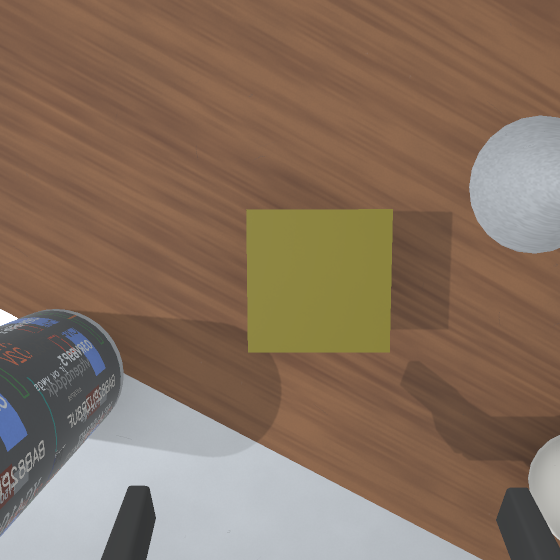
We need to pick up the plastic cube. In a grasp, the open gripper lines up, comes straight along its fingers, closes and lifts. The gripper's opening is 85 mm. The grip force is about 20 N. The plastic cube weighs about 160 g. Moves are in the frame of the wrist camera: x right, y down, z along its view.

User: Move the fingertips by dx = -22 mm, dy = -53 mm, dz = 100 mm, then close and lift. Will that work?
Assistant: No.

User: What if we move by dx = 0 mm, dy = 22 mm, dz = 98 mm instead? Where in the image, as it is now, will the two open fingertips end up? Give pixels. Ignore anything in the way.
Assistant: (207, 456) and (405, 457)

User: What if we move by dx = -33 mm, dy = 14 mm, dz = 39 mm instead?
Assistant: (80, 494) and (347, 496)

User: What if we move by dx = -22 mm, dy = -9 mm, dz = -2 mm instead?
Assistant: (60, 469) and (412, 470)
